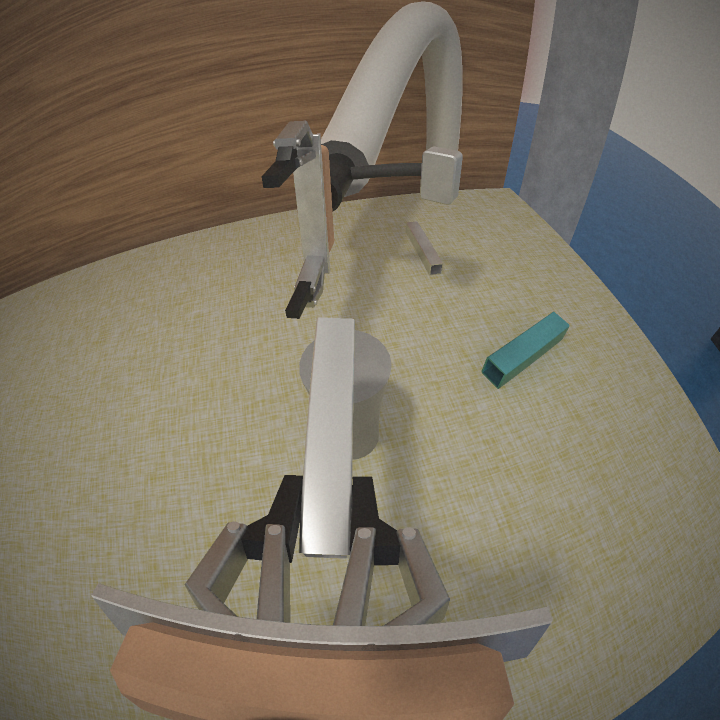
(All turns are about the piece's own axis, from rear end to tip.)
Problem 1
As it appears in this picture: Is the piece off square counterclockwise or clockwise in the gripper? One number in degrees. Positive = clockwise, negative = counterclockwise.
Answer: 3.9

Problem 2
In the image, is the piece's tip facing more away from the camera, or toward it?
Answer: Away

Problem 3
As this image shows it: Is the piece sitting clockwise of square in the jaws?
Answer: Yes

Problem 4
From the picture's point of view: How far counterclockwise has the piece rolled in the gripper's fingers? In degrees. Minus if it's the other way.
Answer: -3.9
